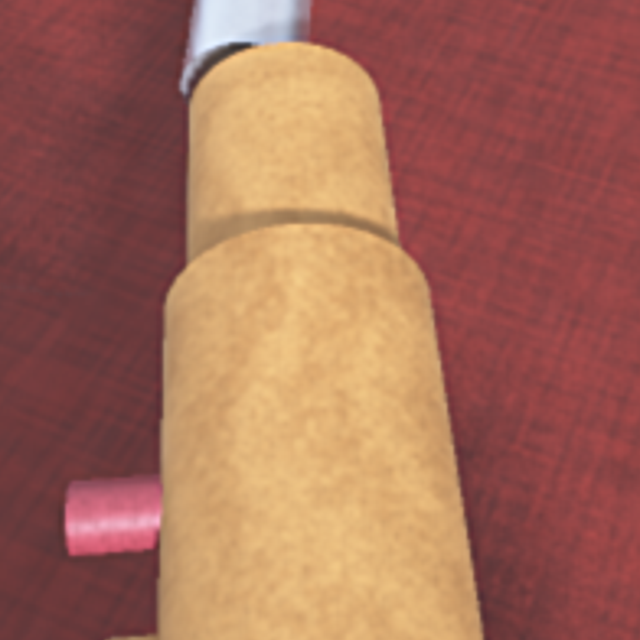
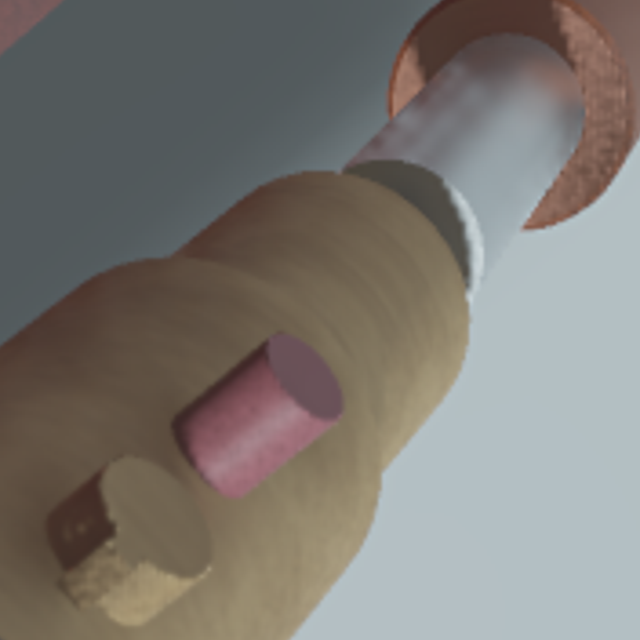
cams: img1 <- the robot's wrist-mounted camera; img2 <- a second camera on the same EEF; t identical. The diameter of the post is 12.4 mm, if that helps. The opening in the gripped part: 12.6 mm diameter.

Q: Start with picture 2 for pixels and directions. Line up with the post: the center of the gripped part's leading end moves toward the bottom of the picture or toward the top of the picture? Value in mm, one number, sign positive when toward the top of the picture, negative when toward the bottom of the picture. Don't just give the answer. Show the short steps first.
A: Leading end at (335, 308), post at (391, 251)
Gap along the axis ≈ 3.5 mm
Pushed straight on, it lands at (347, 293)
Its miss has a component of 44.3 px toward the bottom of the picture
Scale that way ≈ 14.59 px/mm
Offset = 44.3 / 14.59 = 3.0 mm
Answer: 3.0
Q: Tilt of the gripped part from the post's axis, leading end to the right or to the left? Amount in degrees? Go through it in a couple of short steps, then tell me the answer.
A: Leading end at (335, 308)
30 mm back along its center line: (160, 479)
If it were straight, that would be at (205, 461)
The difference has a component of 46.4 px to the left
At about 17.29 px/mm, that's 46.4 / 17.29 = 2.7 mm
Its back end leans asin(2.7 / 30) = 5° that way, so its leading end points to the right
Answer: Right, 5°
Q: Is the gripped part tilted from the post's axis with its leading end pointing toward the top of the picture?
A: Yes
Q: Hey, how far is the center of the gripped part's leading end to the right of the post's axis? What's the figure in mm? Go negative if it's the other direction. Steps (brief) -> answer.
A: Leading end at (335, 308), post at (391, 251)
Gap along the axis ≈ 3.5 mm
Pushed straight on, it lands at (347, 293)
Its miss has a component of 44.0 px to the left
Scale that way ≈ 14.69 px/mm
Offset = 44.0 / 14.69 = 3.0 mm
Answer: -3.0
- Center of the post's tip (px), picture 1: (243, 89)
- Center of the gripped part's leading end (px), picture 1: (284, 111)
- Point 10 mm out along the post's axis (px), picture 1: (236, 159)
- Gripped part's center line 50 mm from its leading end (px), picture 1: (317, 595)
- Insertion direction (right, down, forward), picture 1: [-0.01, -0.62, 0.78]
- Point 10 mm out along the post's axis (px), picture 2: (356, 294)
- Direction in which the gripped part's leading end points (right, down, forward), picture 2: [0.31, -0.42, 0.85]
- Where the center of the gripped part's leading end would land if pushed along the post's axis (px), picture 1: (286, 88)
